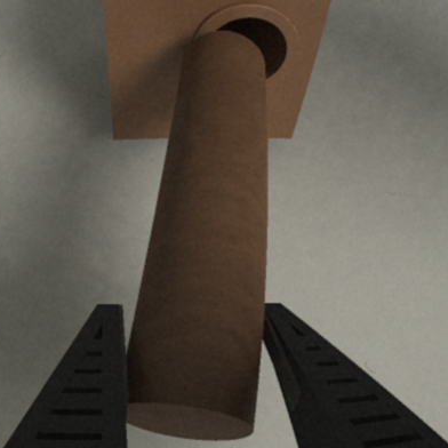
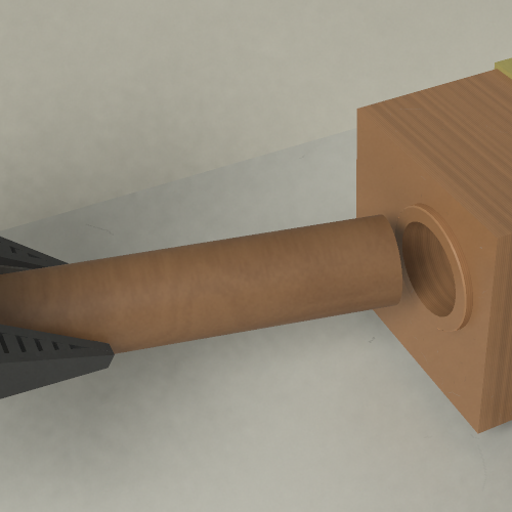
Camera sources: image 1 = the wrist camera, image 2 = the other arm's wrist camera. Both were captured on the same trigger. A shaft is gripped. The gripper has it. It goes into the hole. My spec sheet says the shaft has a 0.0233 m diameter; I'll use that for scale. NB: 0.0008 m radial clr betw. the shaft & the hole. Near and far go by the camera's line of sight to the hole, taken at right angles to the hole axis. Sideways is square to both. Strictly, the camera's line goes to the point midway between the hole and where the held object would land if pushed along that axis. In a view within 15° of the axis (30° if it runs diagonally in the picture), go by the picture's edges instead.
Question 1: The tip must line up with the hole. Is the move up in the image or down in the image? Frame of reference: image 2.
Down

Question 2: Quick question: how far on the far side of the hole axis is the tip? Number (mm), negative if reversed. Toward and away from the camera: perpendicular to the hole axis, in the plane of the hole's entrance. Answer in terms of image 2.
6

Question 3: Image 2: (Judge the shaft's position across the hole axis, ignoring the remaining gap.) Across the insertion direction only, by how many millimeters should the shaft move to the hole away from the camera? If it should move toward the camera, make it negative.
-6 mm

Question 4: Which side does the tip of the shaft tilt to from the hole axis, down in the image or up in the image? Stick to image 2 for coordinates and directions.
Down

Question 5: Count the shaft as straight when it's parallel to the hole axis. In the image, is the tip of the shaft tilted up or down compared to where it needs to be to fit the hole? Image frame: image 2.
down

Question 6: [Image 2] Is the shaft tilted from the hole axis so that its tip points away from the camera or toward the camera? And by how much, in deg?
Toward, 8 degrees

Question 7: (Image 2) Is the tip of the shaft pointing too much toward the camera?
Yes
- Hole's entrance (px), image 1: (246, 52)
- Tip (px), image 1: (223, 65)
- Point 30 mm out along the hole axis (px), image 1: (271, 120)
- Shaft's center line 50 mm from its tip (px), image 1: (213, 199)
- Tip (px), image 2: (387, 259)
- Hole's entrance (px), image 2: (427, 269)
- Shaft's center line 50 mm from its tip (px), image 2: (192, 292)
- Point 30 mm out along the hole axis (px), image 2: (320, 306)
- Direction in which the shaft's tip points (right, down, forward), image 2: [0.97, -0.15, 0.17]
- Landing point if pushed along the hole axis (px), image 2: (410, 252)
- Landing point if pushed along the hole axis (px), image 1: (219, 52)

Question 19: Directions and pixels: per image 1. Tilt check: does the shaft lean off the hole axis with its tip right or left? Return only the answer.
Right

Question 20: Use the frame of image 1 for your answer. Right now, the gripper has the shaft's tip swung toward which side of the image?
Right
